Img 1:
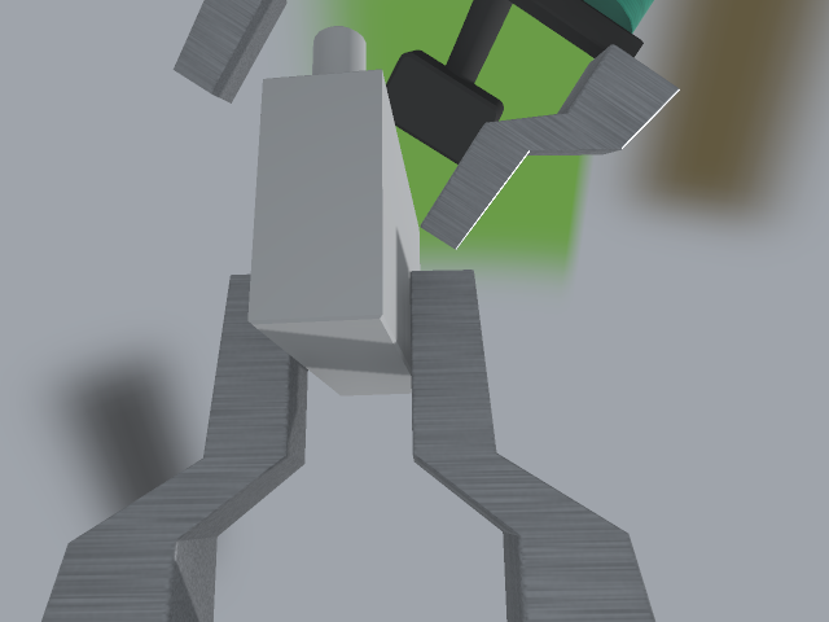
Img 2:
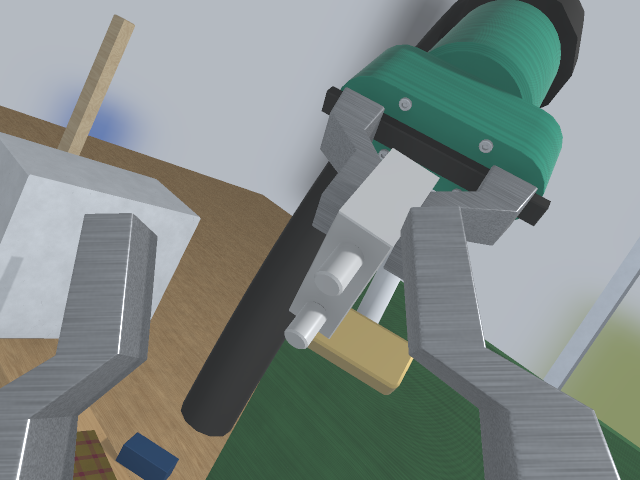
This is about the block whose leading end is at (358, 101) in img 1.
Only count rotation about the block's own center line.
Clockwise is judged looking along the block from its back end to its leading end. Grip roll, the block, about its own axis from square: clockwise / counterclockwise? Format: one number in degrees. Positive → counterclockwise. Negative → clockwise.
5

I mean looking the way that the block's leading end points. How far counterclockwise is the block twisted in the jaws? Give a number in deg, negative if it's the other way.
5

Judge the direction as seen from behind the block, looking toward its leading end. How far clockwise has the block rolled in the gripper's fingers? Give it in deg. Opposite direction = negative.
-5
